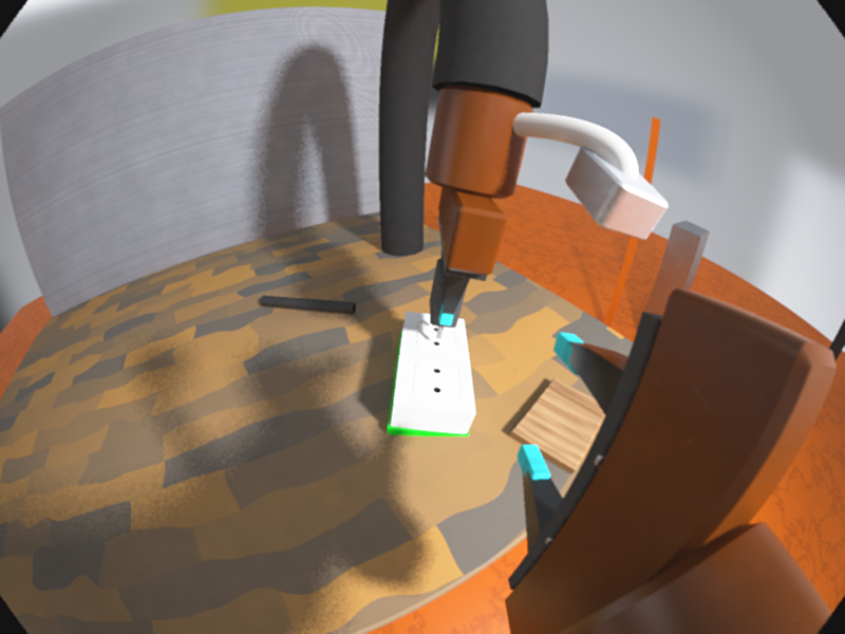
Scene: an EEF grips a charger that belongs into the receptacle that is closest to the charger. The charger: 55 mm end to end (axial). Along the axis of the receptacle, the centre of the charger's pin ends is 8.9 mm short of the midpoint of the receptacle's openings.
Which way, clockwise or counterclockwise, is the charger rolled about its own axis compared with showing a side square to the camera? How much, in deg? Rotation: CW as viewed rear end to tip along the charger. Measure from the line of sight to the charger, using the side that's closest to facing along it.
9° counterclockwise

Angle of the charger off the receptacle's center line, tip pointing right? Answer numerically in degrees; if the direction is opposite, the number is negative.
0

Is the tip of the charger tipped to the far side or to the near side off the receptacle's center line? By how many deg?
0°

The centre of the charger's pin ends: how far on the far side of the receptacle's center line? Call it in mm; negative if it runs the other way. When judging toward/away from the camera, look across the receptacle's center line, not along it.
-4

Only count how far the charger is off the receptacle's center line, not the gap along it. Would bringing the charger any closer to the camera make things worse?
Yes
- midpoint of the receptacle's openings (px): (436, 336)
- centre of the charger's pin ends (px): (438, 330)
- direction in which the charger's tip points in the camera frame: [-0.15, 0.81, 0.56]
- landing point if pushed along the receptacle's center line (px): (436, 339)
